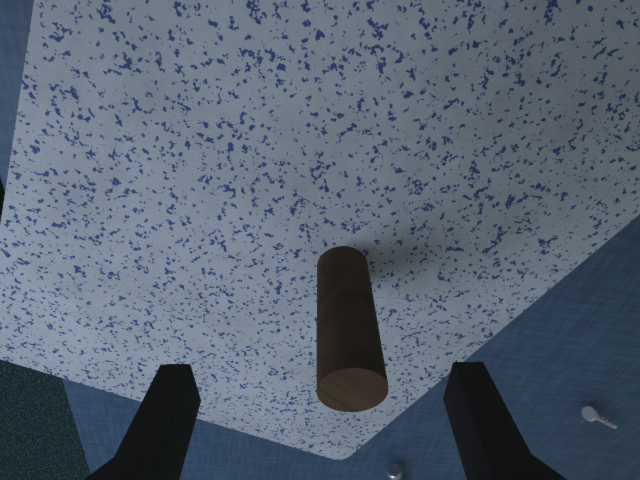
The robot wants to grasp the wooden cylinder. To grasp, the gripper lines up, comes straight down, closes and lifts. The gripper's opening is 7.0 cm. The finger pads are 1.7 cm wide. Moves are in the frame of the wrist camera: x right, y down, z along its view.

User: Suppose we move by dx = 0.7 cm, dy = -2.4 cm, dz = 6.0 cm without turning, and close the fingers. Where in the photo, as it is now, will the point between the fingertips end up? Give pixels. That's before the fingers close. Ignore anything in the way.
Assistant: (337, 275)

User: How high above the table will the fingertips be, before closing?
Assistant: 3.4 cm

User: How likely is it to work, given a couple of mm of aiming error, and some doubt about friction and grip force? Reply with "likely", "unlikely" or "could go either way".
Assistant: unlikely

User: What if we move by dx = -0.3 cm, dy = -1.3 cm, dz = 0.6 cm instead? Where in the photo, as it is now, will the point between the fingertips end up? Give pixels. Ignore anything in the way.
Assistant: (311, 332)

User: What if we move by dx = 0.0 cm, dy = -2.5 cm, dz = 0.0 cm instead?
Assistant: (321, 293)

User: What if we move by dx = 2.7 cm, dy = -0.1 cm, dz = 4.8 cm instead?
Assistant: (387, 336)

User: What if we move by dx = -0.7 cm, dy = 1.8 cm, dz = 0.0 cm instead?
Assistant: (297, 448)

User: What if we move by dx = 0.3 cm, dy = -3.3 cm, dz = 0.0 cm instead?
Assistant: (333, 264)

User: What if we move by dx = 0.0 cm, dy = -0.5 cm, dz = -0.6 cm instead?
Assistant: (321, 371)

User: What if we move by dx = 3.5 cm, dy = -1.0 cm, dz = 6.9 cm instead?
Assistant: (397, 304)

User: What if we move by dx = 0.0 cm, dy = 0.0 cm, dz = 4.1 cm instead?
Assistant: (321, 343)
